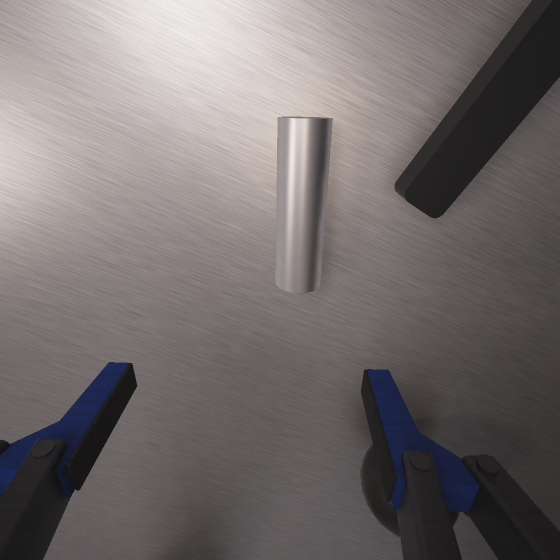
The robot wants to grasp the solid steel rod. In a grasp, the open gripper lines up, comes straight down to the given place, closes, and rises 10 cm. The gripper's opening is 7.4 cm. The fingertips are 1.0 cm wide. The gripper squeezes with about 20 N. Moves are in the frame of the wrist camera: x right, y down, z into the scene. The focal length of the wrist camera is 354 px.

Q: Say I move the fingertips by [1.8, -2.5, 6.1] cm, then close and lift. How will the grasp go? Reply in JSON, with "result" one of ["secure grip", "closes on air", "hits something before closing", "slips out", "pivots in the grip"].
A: {"result": "closes on air"}

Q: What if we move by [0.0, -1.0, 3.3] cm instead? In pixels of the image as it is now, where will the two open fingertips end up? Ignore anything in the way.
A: [167, 330] and [343, 335]

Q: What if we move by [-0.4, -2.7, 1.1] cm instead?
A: [138, 289] and [344, 294]

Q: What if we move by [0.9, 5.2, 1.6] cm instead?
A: [176, 502] and [376, 510]
